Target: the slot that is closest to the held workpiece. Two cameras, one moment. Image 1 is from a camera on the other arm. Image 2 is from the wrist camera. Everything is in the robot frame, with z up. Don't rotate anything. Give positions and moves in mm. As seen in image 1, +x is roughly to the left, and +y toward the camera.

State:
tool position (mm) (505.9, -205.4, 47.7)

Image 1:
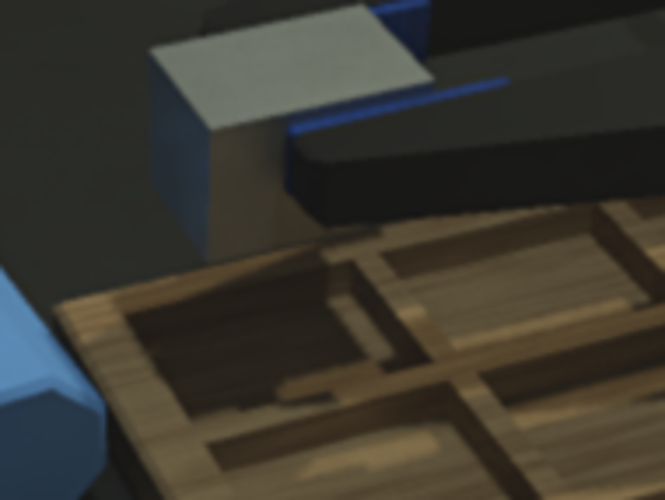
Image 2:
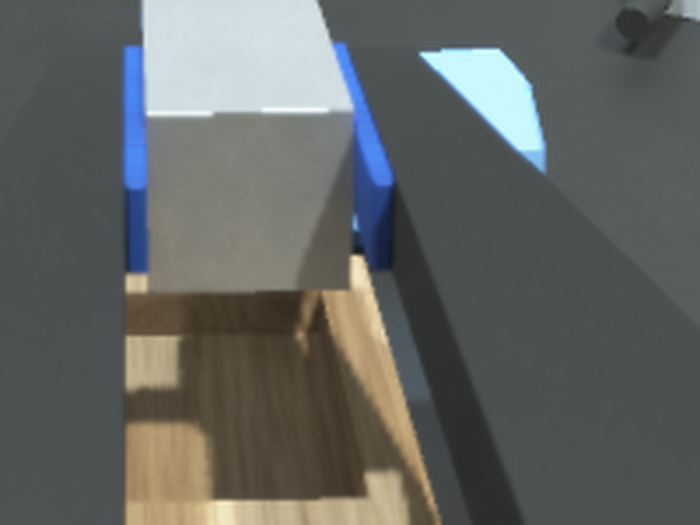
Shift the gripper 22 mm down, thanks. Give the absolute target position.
(505.9, -205.4, 25.7)

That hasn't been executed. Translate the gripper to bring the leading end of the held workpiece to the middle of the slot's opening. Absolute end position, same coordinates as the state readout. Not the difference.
(506.0, -203.8, 23.9)
